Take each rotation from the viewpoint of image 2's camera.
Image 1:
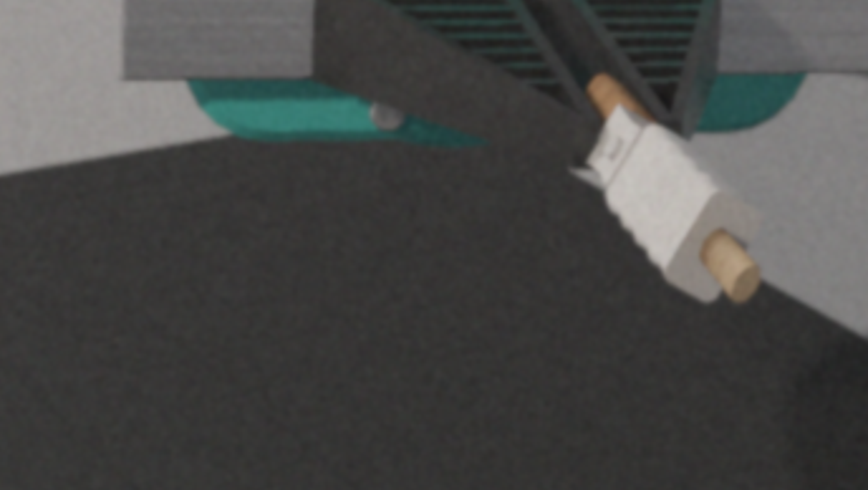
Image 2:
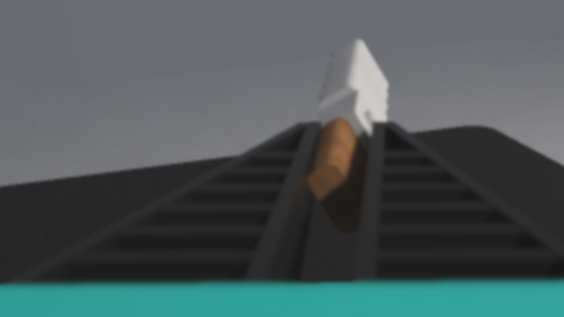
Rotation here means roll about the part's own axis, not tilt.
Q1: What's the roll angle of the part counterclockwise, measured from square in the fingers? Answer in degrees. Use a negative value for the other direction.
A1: 30

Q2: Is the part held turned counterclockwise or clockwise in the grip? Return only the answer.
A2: Counterclockwise
